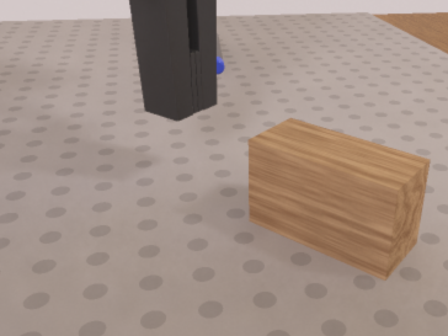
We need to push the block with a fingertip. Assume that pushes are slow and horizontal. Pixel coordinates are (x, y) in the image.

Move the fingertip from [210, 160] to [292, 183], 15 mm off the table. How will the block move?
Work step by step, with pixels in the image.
In the image, it goes mostly right.
The center of mass is at [333, 192].
The push's line passes through the center of mass.
Pushing right, through the center of mass, slides it with almost no turn.
Answer: It slides along with almost no turn.
